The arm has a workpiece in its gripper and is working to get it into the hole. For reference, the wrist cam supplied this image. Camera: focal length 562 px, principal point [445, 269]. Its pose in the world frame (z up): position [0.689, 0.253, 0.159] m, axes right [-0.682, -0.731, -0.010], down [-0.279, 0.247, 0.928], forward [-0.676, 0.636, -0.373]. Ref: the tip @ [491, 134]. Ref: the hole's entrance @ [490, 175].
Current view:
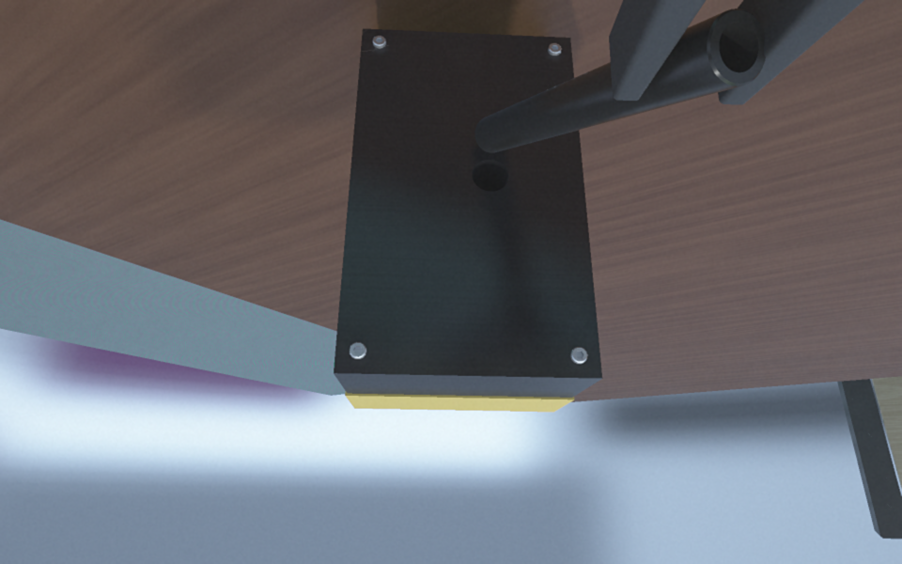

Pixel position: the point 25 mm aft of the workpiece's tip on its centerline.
[531, 120]
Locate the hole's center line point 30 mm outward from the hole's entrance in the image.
[506, 105]
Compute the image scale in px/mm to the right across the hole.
3.6
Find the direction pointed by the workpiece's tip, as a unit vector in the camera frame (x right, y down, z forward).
[-0.30, -0.09, 0.95]
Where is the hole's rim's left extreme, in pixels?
[472, 171]
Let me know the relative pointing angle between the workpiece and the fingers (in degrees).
25
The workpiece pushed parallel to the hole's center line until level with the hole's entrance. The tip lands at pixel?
[489, 142]
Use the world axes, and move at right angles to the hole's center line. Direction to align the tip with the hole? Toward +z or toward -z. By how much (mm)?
11 mm +z
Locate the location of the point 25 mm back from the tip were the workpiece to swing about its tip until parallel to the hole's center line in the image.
[504, 72]
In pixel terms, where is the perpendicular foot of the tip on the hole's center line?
[491, 168]
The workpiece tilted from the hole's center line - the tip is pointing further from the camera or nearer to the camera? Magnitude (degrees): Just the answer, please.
23° further
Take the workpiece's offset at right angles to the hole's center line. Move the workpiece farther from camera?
No
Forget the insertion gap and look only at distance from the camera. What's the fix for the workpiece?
Move it toward the camera.
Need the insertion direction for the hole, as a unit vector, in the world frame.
[-0.70, 0.72, 0.00]
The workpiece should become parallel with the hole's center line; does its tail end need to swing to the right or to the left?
Left
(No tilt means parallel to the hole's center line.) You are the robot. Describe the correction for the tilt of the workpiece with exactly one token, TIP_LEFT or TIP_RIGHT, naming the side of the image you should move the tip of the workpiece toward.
TIP_RIGHT
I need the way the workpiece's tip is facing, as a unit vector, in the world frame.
[-0.41, 0.80, -0.44]
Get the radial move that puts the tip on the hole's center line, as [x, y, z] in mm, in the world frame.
[0.1, 0.1, 10.9]
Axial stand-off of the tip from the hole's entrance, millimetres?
4 mm
